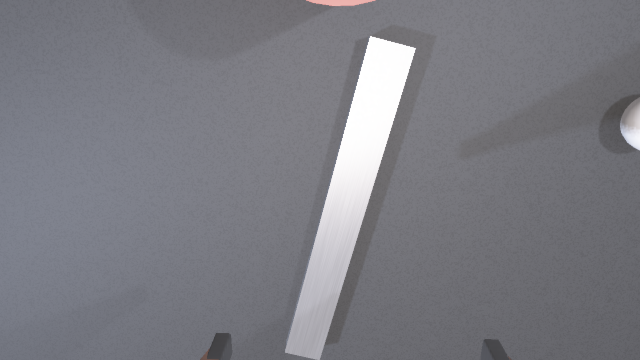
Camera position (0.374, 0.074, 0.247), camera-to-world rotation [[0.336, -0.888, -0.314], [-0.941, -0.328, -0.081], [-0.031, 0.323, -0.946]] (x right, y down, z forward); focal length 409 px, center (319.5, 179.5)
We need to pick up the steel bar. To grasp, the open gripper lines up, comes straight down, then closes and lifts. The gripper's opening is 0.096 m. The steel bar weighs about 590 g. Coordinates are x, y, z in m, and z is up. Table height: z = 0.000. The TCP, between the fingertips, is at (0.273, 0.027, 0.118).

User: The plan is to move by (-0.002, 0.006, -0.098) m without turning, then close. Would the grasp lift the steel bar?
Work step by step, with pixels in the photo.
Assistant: Open fingertips: (258, 230) and (415, 233)
Their height above the table: 0.020 m
Way in: clear.
Between the pads: nothing. They close 0.006 m short of it.
Answer: No

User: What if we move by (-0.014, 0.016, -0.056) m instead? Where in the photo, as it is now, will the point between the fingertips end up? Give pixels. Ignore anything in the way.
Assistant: (311, 282)
